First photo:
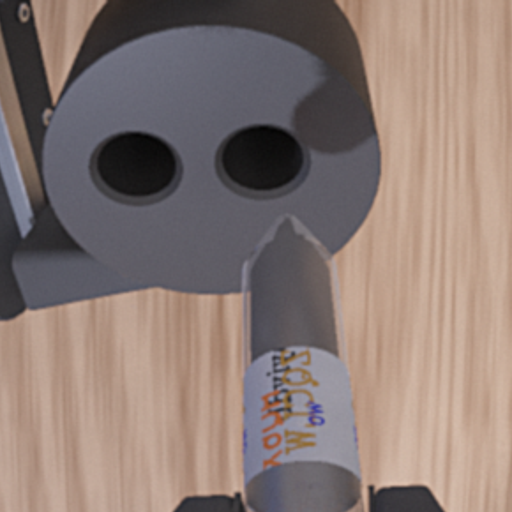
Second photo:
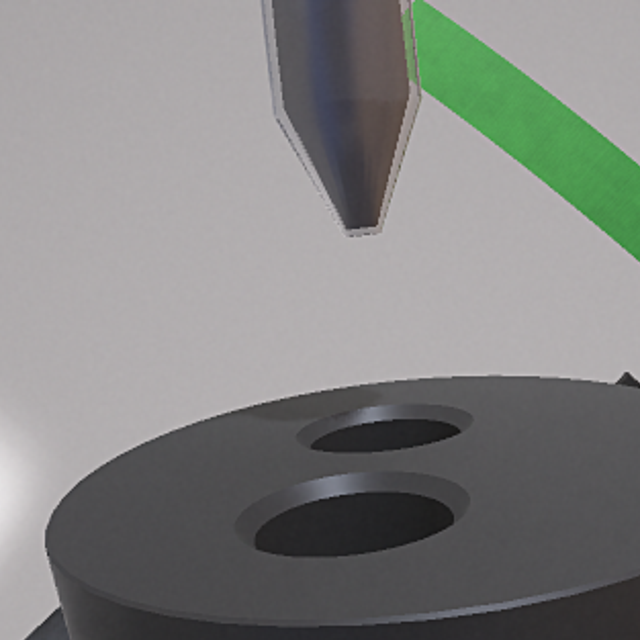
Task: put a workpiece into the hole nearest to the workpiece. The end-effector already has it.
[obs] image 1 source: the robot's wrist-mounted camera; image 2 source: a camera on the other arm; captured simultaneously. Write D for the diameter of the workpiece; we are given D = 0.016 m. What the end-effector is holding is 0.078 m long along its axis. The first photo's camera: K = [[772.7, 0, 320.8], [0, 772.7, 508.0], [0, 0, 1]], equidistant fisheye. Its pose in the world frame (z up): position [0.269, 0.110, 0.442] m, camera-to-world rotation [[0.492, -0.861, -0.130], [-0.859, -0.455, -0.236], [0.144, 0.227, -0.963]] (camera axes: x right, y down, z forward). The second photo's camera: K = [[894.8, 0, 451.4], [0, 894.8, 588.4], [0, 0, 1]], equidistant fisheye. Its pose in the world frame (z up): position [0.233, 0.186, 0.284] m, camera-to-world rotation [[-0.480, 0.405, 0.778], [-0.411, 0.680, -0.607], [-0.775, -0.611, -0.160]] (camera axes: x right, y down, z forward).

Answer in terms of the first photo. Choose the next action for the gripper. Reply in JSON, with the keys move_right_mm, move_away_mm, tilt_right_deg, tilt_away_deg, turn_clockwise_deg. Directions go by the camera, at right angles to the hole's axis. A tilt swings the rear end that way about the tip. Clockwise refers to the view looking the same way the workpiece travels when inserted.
{"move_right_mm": -4.5, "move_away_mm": 1.0, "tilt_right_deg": -1, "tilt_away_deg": 1, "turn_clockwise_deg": 0}
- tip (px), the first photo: (286, 222)
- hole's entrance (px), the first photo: (262, 163)
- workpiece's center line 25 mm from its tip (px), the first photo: (292, 317)
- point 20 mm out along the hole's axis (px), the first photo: (262, 224)
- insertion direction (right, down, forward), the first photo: [-0.05, -0.87, 0.49]
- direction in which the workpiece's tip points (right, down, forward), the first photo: [-0.07, -0.86, 0.51]
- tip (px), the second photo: (362, 235)
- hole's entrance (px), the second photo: (384, 426)
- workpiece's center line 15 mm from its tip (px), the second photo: (347, 102)
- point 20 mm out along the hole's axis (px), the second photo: (366, 244)
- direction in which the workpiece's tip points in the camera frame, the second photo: [0.10, 0.91, 0.41]
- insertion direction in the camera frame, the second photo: [0.08, 0.90, 0.43]
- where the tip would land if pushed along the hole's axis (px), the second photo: (380, 416)
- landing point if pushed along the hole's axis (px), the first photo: (285, 159)

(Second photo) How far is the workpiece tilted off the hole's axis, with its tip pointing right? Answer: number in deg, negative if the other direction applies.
1

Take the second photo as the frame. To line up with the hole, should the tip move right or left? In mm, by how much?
right, 0.3 mm

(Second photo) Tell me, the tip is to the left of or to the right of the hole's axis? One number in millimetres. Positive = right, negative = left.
-0.3
